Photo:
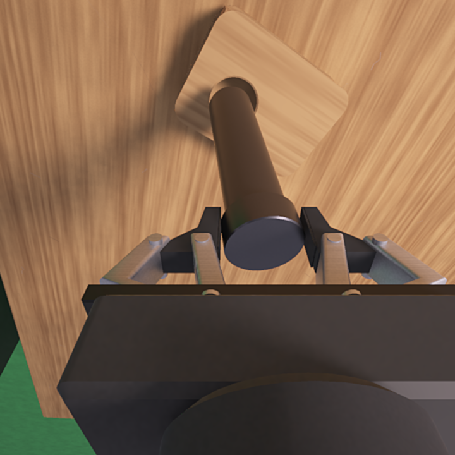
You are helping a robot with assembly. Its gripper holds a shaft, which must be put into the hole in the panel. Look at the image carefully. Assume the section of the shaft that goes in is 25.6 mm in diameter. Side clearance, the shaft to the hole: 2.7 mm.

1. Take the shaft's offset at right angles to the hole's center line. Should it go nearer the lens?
No
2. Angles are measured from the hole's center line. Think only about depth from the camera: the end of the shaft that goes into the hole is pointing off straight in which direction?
Toward the camera
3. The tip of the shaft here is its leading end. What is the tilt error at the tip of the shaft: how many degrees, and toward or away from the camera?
8° toward the camera
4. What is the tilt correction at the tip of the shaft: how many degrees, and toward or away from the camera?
8° away from the camera
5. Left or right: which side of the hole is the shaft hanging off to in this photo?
left
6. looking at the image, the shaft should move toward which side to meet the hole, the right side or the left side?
the right side
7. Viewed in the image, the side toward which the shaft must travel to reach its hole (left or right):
Right
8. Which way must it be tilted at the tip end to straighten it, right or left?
right
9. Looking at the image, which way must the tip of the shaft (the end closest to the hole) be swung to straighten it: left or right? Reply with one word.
right
